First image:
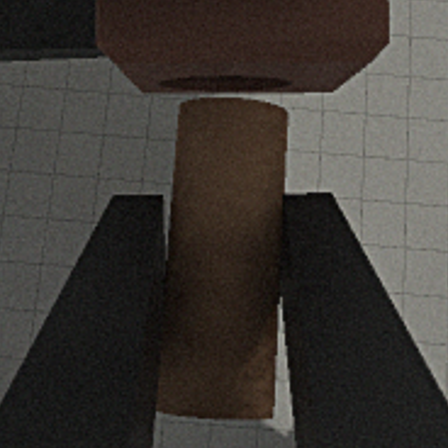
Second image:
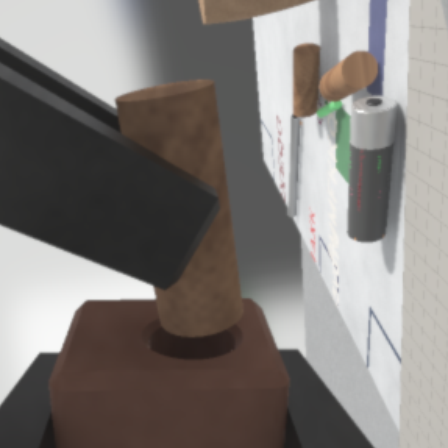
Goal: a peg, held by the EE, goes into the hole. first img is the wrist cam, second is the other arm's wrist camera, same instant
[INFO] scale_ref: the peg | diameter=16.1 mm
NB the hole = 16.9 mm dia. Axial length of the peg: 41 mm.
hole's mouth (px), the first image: [226, 84]
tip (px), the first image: [233, 111]
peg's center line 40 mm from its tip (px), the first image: [214, 400]
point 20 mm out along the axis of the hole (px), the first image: [226, 223]
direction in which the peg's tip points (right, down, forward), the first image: [0.06, -0.96, 0.27]
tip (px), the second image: [201, 313]
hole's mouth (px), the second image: [192, 334]
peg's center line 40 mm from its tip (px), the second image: [165, 99]
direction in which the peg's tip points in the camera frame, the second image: [0.16, 0.89, 0.43]
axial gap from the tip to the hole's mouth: 3.8 mm
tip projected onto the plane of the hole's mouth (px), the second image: [201, 331]
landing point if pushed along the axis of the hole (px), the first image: [233, 85]
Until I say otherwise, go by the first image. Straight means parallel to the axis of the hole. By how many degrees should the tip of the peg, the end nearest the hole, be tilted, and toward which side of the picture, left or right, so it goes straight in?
4° to the left
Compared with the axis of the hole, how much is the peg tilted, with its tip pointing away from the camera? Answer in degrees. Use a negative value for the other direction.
9
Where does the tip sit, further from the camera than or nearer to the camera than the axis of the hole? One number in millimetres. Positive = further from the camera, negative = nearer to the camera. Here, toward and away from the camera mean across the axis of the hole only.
1.8
